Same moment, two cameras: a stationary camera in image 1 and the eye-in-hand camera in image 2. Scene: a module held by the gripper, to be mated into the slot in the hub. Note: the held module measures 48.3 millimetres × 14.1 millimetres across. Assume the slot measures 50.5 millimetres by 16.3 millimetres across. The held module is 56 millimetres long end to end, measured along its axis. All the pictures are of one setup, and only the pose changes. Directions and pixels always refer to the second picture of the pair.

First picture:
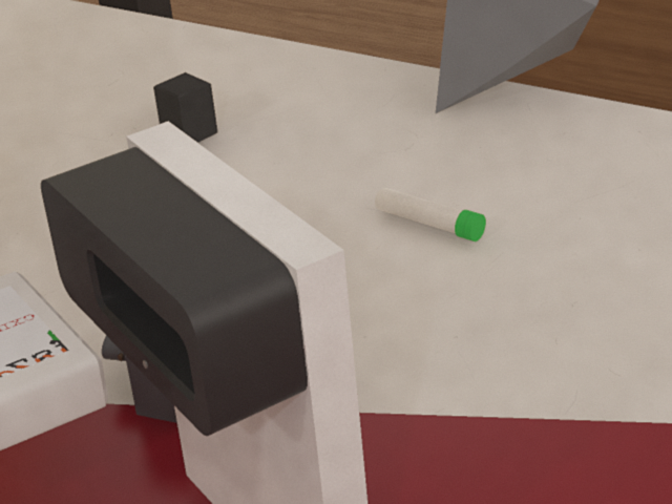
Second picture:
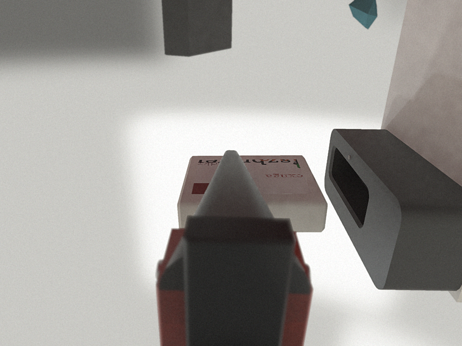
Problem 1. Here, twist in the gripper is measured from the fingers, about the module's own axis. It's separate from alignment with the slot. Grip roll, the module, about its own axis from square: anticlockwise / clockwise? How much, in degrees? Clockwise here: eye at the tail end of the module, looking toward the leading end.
0 deg
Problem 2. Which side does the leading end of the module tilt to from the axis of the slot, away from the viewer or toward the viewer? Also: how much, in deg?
toward, 1 deg
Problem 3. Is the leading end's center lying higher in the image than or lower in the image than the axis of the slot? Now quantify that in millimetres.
lower, 3.4 mm
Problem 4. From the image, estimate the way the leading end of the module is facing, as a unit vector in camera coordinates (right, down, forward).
[1.00, -0.01, -0.01]

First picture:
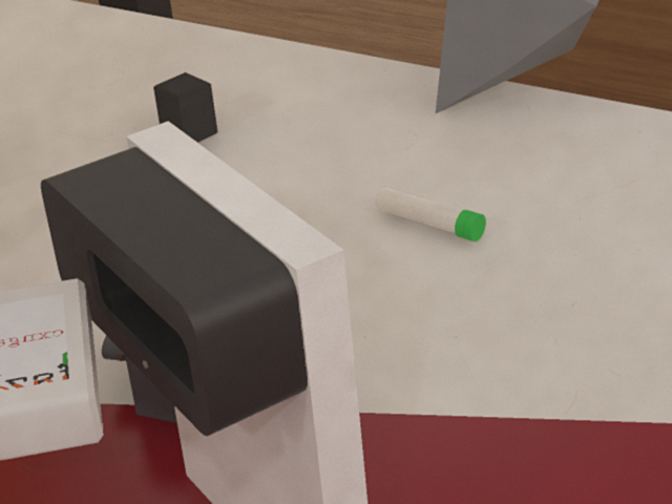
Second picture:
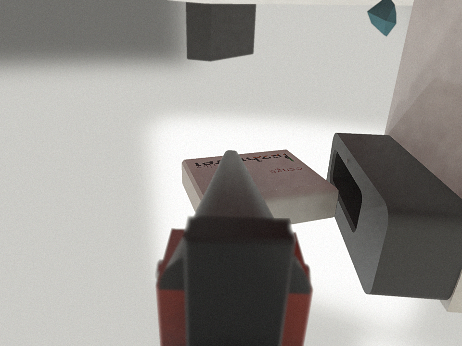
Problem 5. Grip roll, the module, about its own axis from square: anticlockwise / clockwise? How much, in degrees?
0 deg
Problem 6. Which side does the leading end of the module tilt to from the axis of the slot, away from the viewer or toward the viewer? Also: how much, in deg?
away, 20 deg
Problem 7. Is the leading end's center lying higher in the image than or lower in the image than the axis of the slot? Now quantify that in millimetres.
higher, 2.1 mm
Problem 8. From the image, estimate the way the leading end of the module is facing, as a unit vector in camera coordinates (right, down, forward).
[0.95, -0.11, 0.29]

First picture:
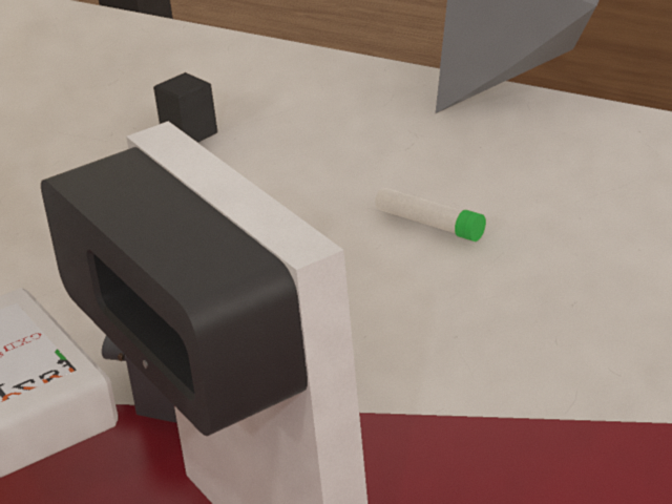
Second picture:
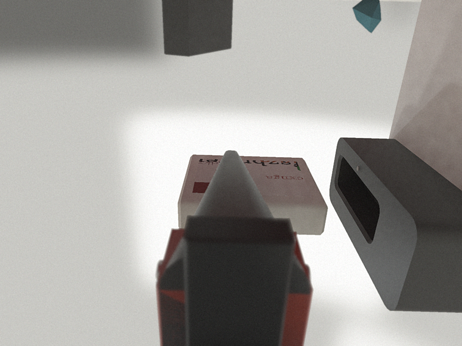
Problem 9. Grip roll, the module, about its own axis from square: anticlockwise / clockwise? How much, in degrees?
0 deg
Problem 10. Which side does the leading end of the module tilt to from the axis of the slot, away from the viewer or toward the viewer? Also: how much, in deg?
0 deg
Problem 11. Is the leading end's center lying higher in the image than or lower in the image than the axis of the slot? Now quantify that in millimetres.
higher, 0.3 mm
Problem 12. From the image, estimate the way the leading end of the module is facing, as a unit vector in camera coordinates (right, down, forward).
[1.00, 0.03, 0.01]

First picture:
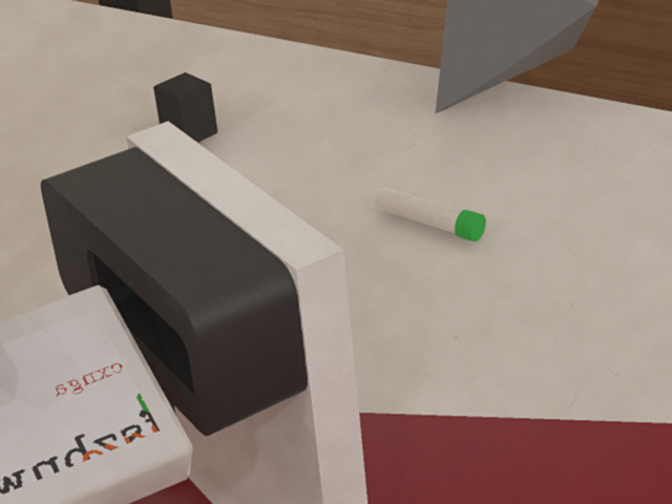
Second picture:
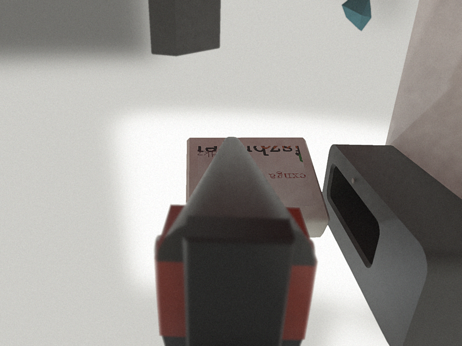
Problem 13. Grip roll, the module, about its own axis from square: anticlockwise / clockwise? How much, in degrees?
clockwise, 24 deg
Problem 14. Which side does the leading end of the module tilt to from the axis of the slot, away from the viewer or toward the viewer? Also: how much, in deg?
away, 3 deg
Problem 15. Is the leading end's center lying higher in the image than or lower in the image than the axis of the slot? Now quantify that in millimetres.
higher, 10.1 mm
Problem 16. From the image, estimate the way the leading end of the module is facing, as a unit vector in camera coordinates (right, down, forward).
[1.00, -0.01, 0.09]
